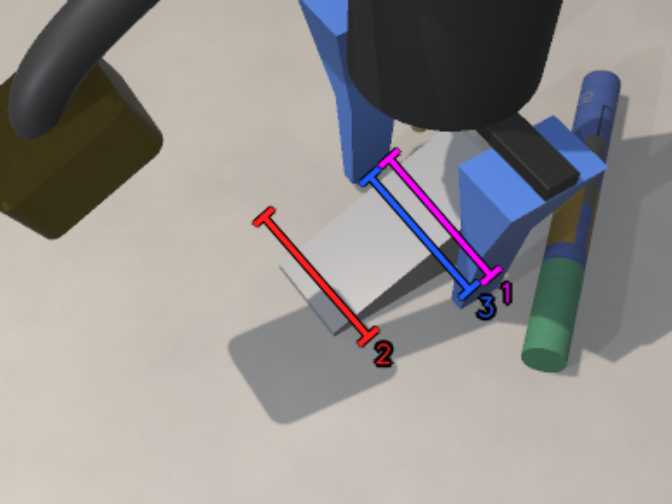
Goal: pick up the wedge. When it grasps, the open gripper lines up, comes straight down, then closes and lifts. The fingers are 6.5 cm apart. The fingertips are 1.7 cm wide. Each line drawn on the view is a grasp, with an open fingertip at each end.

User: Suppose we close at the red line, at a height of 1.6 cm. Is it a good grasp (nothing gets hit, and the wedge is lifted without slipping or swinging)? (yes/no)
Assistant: no
